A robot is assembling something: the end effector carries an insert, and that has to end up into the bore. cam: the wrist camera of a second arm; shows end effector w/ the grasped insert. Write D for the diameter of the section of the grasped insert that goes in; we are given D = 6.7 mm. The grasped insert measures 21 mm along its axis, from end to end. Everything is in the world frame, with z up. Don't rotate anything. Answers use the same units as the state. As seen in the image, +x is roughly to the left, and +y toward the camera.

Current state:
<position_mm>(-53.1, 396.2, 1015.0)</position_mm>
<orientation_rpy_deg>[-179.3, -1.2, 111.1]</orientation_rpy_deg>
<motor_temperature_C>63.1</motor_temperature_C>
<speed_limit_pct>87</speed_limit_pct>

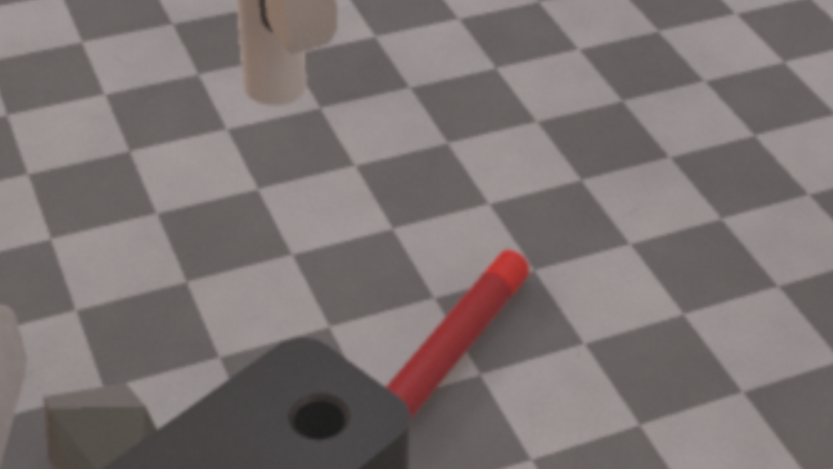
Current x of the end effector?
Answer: -53.1 mm
